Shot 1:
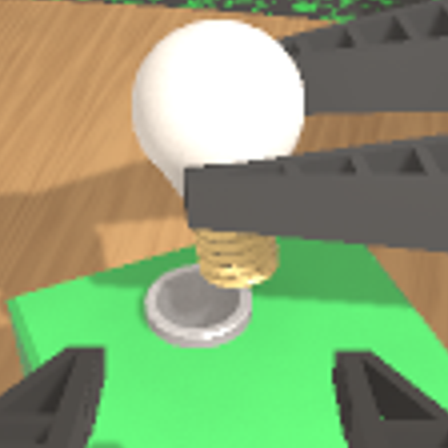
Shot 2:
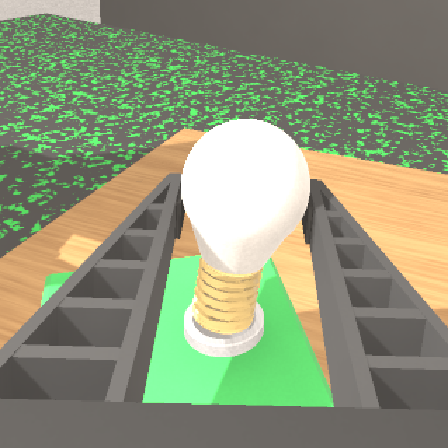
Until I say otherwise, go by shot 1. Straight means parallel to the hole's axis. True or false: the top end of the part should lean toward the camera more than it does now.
True
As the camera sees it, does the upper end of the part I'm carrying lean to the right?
No
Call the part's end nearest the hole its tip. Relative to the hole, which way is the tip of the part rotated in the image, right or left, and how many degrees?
Right, 5 degrees
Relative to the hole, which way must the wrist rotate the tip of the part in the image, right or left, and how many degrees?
Left, 5 degrees
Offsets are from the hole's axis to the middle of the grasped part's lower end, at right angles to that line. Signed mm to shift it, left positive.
9 mm
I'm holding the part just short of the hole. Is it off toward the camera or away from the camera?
It's off away from the camera.
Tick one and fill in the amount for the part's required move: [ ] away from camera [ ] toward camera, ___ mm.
Toward camera, 1 mm
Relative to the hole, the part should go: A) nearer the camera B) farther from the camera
A
